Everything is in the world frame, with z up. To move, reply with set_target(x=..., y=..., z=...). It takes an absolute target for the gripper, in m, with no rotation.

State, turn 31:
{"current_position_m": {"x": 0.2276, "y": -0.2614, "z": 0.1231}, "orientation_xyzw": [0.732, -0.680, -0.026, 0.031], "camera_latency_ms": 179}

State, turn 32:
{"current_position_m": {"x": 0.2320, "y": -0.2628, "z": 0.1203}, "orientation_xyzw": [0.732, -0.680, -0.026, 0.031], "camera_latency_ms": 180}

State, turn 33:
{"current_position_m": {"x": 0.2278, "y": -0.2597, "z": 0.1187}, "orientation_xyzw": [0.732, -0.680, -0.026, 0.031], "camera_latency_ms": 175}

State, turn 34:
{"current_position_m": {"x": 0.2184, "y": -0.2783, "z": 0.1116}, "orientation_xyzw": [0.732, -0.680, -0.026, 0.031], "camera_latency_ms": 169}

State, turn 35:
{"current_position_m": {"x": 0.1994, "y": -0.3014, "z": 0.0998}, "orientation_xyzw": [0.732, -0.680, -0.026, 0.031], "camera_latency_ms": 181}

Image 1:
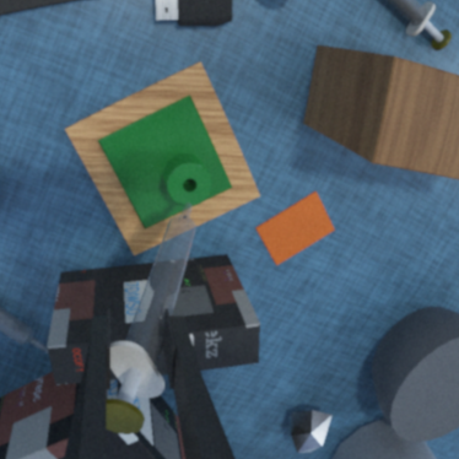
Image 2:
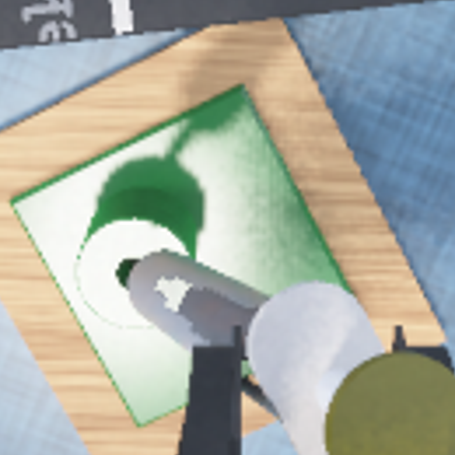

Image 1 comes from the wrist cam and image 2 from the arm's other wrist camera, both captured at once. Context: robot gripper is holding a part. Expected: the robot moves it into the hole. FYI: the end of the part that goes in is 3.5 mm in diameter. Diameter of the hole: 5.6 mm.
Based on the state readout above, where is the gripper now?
{"x": 0.1994, "y": -0.3014, "z": 0.0998}
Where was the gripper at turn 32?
{"x": 0.2320, "y": -0.2628, "z": 0.1203}
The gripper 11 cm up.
set_target(x=0.1994, y=-0.3014, z=0.2098)
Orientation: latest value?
[0.732, -0.680, -0.026, 0.031]
